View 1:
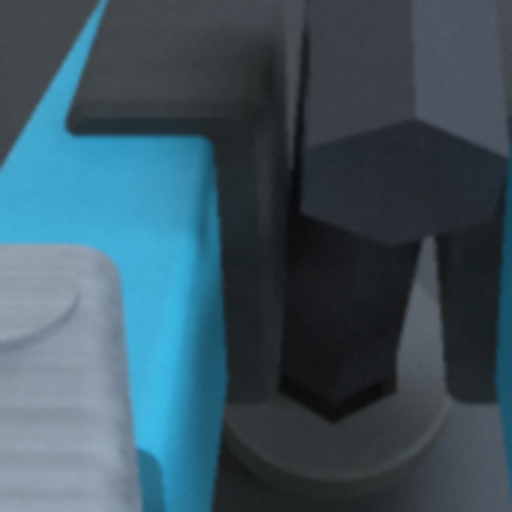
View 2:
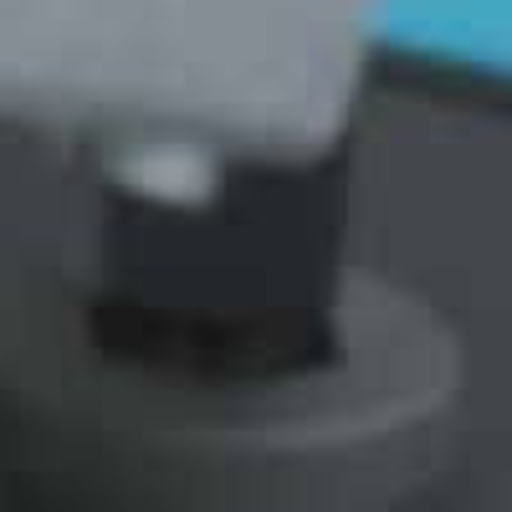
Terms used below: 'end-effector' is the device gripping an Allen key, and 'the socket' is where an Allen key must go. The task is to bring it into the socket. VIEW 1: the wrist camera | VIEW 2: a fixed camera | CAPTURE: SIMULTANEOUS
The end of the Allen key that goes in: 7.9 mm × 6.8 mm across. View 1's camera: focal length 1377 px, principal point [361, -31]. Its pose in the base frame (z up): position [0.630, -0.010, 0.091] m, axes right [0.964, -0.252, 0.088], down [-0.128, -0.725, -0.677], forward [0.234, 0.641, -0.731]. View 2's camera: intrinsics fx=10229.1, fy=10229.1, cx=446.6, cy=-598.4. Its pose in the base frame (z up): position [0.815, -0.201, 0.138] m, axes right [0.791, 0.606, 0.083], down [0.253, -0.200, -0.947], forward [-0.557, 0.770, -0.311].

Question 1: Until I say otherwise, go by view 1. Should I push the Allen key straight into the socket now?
Yes. It's lined up and straight, so push it straight in.
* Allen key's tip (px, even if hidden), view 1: [334, 342]
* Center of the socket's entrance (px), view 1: [333, 354]
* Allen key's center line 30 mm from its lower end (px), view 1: [385, 7]
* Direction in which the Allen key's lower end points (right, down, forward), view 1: [-0.09, 0.68, 0.73]
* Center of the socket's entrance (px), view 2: [213, 332]
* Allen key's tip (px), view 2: [217, 290]
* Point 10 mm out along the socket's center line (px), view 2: [239, 24]
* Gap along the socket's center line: 1 mm
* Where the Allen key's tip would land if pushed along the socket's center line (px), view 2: [213, 331]
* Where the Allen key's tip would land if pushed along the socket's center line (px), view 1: [332, 353]
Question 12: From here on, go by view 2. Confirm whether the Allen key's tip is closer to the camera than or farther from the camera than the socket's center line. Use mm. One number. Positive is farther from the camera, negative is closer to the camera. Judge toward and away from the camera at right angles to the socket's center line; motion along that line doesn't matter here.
0
